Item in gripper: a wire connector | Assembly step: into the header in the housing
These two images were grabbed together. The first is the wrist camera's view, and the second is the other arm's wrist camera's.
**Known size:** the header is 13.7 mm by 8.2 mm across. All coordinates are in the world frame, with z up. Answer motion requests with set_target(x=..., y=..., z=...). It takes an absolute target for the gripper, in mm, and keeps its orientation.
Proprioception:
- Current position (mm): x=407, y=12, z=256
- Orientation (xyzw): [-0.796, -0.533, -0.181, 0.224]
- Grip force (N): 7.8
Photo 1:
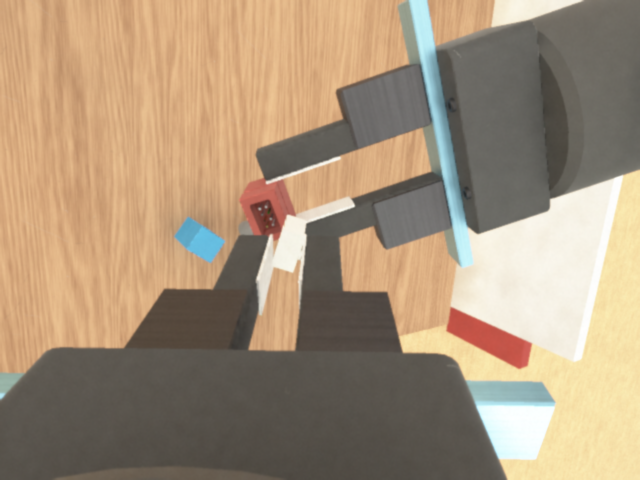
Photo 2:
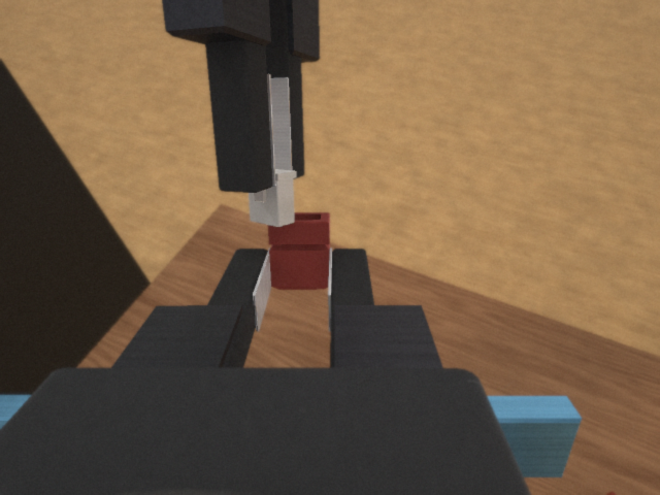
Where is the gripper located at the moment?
x=407, y=12, z=256
